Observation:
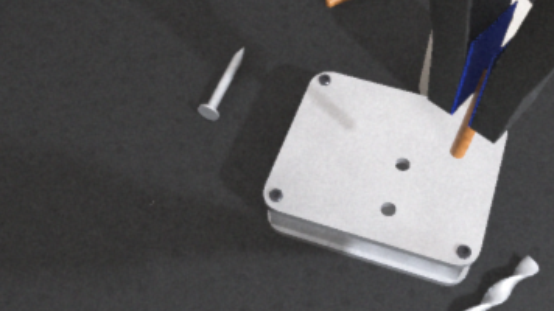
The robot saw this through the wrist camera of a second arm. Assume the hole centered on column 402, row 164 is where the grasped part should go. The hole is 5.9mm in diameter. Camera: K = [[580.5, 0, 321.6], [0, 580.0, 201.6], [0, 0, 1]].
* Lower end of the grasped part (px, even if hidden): (457,152)
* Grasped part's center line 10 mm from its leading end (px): (464,135)
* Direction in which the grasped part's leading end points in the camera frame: [-0.02, 0.43, 0.90]
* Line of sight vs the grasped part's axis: 33°
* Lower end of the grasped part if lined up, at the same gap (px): (415,110)
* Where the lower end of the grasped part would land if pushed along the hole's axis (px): (437,202)
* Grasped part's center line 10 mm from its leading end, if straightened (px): (463,135)

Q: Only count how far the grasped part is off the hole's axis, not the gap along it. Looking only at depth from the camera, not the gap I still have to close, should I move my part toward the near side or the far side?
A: Toward the far side.
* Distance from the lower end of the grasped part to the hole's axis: 20 mm
